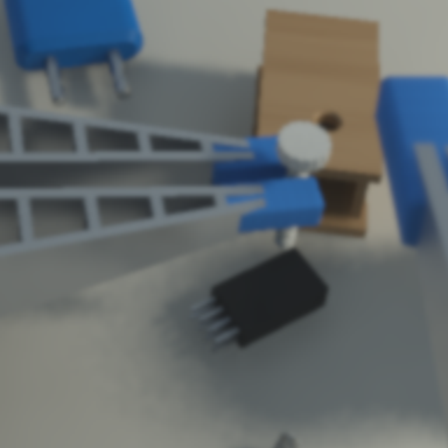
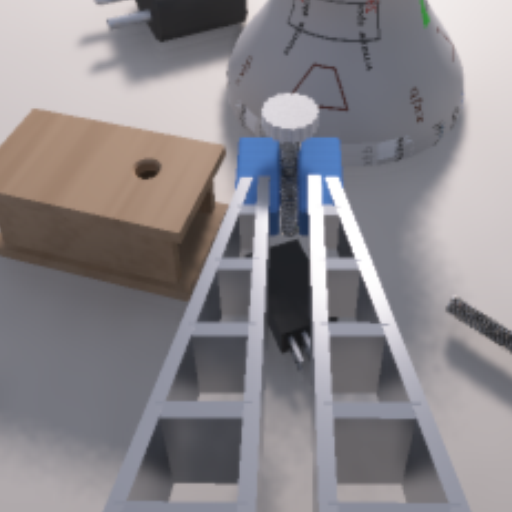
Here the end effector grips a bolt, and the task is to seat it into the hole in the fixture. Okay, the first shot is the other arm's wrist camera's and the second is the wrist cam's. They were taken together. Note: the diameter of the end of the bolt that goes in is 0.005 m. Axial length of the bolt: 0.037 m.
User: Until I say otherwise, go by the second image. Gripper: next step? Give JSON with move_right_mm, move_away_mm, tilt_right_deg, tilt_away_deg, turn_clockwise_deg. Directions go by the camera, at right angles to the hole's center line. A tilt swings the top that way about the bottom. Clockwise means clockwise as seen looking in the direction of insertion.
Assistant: {"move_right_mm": -33.9, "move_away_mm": 26.2, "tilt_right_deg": 0, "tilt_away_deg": 0, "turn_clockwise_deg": 0}
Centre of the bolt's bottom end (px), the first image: (283, 241)
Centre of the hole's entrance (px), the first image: (328, 121)
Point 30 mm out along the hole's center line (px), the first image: (346, 40)
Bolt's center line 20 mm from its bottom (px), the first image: (294, 188)
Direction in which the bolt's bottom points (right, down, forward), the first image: [-0.04, 0.72, 0.69]
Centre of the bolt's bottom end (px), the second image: (289, 230)
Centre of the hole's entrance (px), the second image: (146, 168)
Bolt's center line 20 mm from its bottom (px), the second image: (289, 169)
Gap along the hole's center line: 0.2 mm
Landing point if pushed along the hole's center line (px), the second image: (289, 230)
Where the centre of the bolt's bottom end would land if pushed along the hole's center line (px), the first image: (283, 241)
